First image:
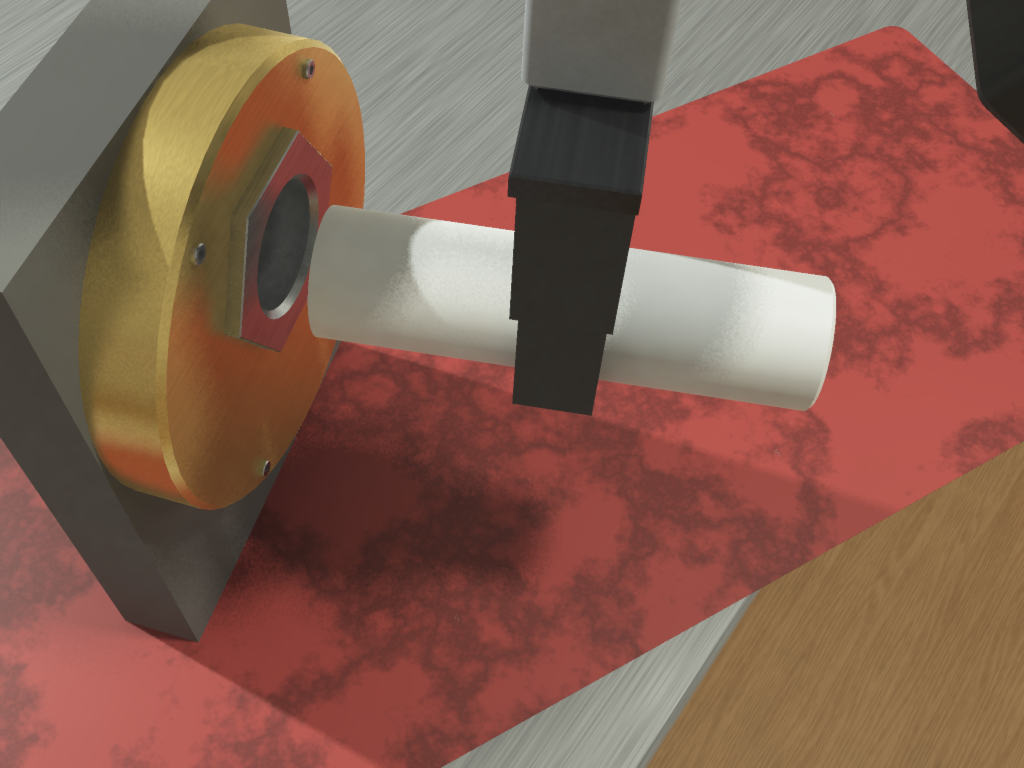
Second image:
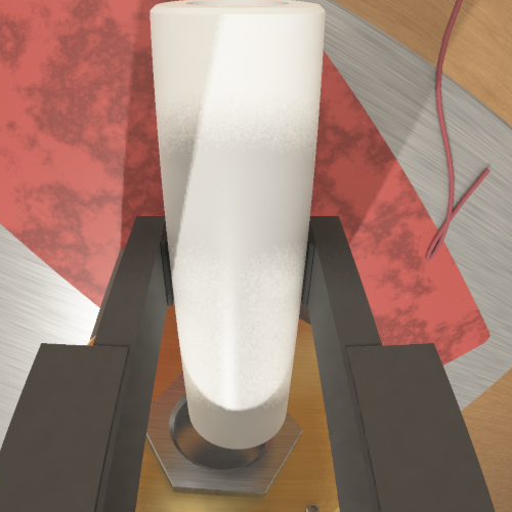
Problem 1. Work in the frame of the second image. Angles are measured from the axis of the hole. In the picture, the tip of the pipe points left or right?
right

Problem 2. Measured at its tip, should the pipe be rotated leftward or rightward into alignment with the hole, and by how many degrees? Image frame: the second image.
Leftward, 7°

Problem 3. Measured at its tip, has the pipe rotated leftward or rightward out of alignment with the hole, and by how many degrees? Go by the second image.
Rightward, 7°

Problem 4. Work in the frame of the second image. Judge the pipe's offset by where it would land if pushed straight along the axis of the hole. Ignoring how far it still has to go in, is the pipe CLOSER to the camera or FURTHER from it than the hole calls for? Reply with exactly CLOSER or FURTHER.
FURTHER

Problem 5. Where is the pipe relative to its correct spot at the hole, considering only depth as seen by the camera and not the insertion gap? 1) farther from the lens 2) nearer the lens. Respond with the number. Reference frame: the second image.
1

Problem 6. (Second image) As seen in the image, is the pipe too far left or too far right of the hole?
Too far right

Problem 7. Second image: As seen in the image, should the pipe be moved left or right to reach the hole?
Left
